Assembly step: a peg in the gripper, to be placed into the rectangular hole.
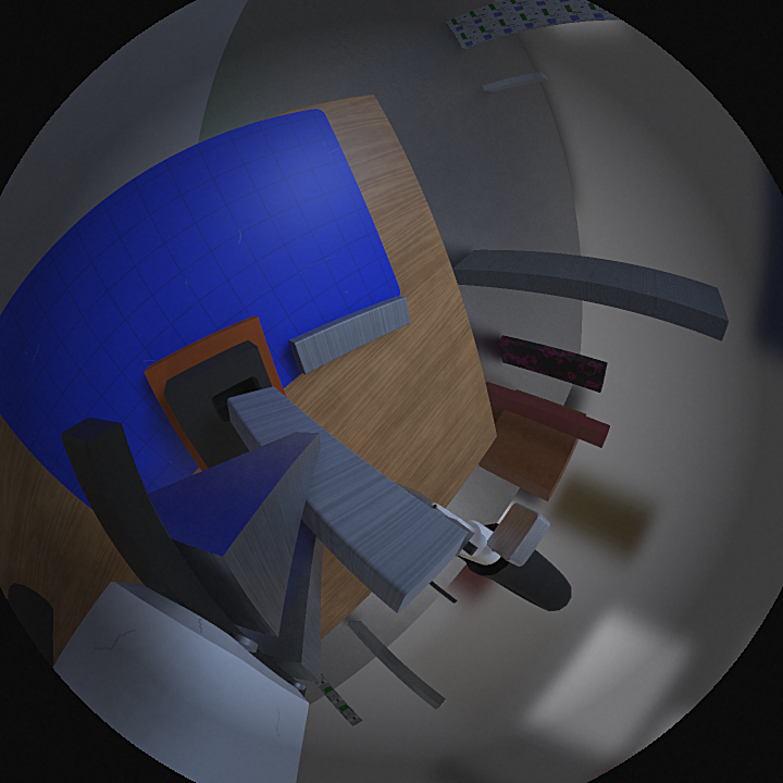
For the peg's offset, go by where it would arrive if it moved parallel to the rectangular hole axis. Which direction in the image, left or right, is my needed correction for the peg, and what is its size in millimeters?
Left, 4.8 mm
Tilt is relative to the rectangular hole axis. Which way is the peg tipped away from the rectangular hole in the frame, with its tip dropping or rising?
rising
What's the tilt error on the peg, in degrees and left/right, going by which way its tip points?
5.7° left
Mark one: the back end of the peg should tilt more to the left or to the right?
left
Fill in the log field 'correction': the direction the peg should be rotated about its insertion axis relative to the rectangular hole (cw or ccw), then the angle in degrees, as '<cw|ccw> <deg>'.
ccw 15.8
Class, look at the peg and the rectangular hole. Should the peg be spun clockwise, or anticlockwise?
anticlockwise
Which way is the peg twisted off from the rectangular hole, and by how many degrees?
Clockwise, 15.8°
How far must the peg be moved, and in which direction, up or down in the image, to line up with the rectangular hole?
4.7 mm down
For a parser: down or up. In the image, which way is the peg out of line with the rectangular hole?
up
